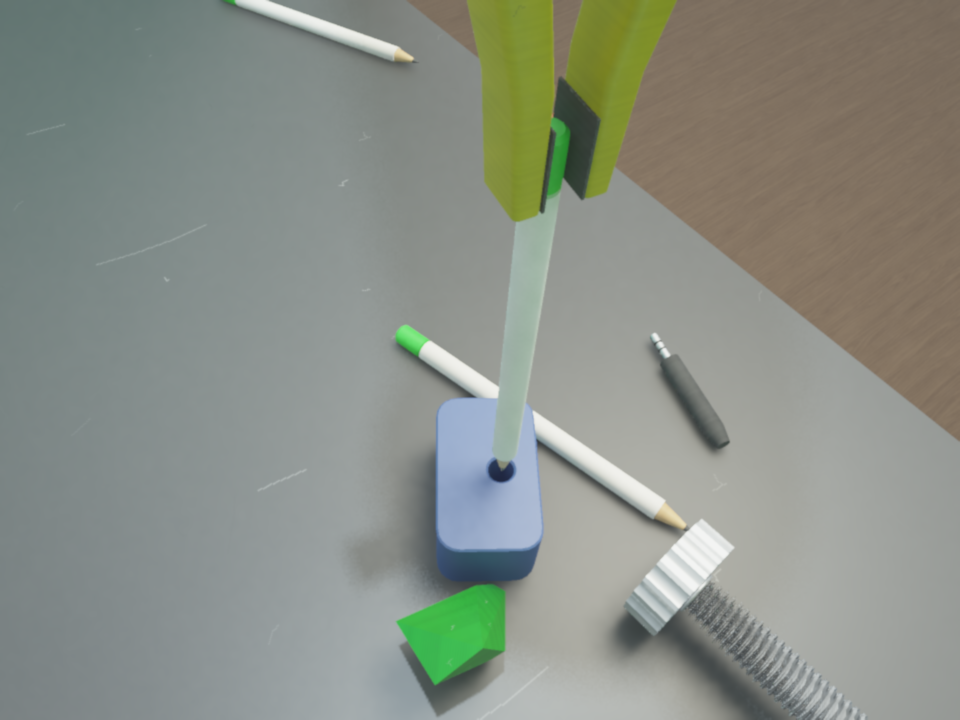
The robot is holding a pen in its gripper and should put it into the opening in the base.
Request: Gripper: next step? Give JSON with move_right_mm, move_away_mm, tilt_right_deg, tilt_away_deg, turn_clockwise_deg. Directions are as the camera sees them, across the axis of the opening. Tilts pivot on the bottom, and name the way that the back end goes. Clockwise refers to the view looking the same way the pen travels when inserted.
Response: {"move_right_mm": -0.3, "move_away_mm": 0.1, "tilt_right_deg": 0, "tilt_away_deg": 0, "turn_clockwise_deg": 0}
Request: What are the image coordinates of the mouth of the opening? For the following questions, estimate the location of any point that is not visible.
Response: (501, 469)
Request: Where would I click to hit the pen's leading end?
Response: (502, 469)
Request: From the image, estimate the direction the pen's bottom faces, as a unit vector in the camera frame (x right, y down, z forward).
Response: [-0.03, 0.57, 0.82]
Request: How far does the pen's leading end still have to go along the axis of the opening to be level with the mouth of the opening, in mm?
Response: 0.2 mm
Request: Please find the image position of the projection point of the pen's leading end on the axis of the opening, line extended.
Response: (501, 469)
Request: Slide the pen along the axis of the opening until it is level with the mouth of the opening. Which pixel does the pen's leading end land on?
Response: (502, 469)
